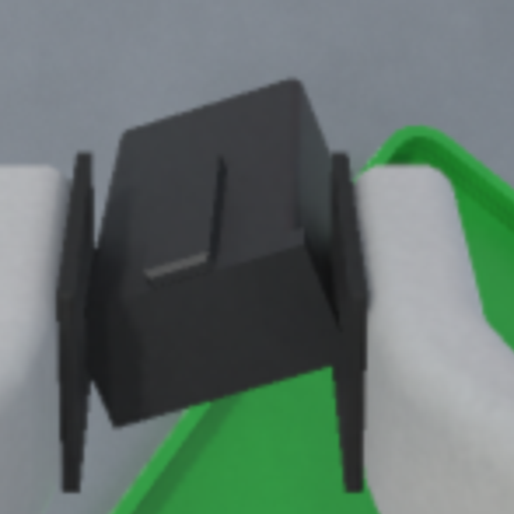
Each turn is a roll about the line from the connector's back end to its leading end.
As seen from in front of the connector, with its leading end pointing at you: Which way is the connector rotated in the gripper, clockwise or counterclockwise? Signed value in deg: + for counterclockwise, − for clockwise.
-21

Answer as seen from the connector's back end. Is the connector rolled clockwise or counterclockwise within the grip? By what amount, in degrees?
counterclockwise, 21 degrees

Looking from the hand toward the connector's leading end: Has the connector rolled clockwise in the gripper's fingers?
no

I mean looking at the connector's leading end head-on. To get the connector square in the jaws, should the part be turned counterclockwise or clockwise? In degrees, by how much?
counterclockwise, 21 degrees
